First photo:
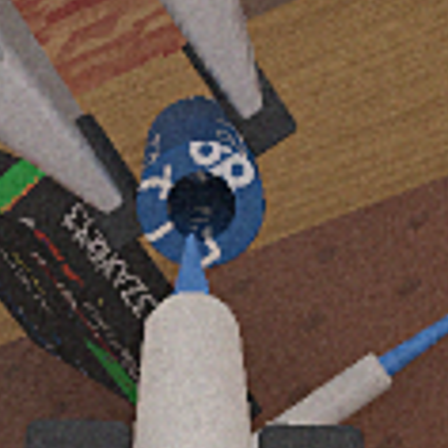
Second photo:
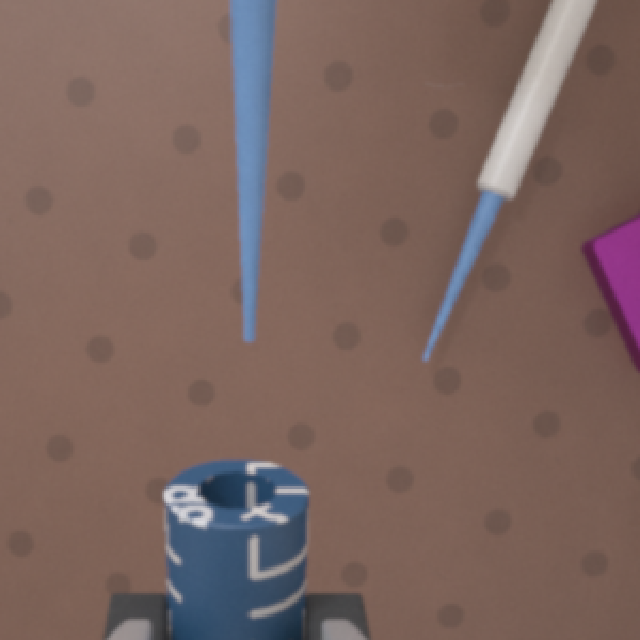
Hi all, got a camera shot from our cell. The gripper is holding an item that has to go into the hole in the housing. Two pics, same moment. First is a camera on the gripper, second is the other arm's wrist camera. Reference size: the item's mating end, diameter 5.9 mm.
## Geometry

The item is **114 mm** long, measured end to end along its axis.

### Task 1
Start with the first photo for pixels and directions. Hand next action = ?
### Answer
It's lined up and straight, so push it straight in.
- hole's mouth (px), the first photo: (201, 205)
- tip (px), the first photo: (190, 238)
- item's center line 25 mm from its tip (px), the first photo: (191, 284)
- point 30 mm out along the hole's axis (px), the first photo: (203, 252)
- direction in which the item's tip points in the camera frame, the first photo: [0.00, -0.18, 0.98]
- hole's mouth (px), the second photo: (237, 489)
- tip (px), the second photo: (249, 340)
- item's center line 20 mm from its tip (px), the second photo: (251, 170)
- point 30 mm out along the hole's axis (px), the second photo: (238, 265)
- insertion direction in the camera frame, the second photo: [0.00, 0.91, 0.41]
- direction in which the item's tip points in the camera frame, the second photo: [0.00, 0.91, 0.41]
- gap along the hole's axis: 21.0 mm
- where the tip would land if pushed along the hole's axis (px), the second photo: (247, 492)
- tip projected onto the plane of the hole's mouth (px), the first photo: (190, 207)
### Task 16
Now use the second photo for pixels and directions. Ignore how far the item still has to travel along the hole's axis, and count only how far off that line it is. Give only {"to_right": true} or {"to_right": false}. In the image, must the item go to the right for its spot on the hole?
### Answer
{"to_right": false}
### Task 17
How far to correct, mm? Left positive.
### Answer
1.4 mm
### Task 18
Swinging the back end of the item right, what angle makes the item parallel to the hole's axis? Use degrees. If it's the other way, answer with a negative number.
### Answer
0.0
